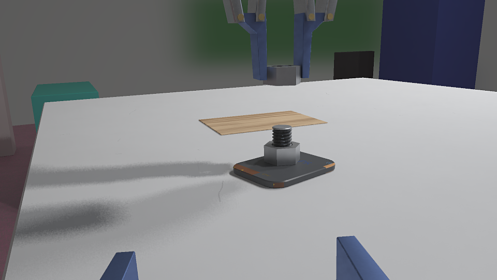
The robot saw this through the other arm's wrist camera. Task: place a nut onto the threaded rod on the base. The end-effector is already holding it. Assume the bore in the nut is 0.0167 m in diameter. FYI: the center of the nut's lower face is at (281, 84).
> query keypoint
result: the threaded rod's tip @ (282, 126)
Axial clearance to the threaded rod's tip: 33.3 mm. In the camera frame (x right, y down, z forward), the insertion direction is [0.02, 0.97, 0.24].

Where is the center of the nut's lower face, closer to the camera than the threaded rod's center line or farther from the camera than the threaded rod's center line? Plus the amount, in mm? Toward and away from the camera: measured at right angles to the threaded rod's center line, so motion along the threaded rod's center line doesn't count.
Hard to tell from this view: somewhere between 12.0 mm closer and 4.0 mm farther. I'd look again from closer, or from another side.
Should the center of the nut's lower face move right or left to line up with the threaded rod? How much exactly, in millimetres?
right, 0.1 mm
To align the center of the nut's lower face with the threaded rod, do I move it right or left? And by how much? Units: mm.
right, 0.1 mm
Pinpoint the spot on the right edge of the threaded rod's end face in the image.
(291, 126)
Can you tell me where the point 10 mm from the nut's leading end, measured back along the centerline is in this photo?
(281, 70)
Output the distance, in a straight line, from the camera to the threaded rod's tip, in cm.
30.5 cm
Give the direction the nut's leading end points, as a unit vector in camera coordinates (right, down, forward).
[0.02, 0.97, 0.24]
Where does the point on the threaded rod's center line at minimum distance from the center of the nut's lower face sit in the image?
(282, 84)
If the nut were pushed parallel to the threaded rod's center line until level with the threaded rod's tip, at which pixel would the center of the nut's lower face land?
(281, 126)
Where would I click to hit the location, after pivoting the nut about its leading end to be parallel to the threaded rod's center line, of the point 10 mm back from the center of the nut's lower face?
(281, 70)
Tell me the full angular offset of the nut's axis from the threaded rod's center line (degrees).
0°
